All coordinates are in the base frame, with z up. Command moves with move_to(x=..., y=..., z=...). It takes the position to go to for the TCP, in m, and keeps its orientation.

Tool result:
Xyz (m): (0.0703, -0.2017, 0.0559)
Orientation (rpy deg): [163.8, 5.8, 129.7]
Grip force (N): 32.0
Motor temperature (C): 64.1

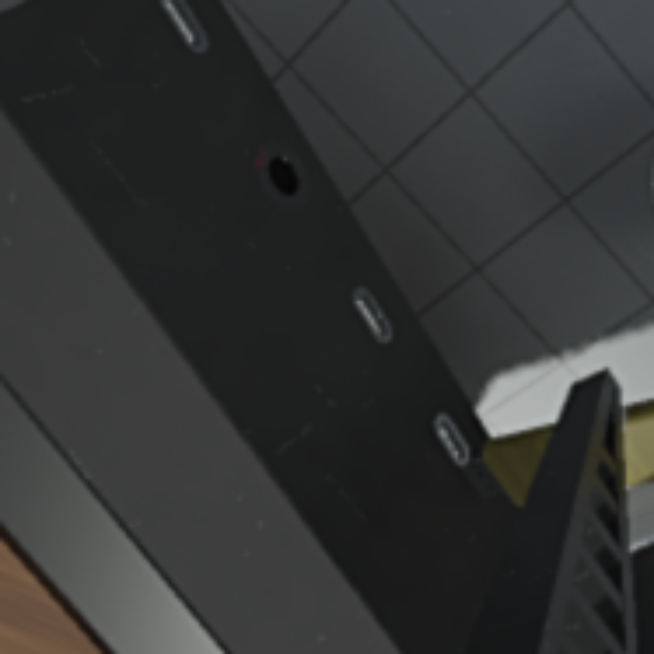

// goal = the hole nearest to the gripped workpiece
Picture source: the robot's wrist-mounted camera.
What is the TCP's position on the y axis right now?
-0.2017
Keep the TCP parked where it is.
move_to(x=0.0703, y=-0.2017, z=0.0559)
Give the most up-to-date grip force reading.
32.0 N
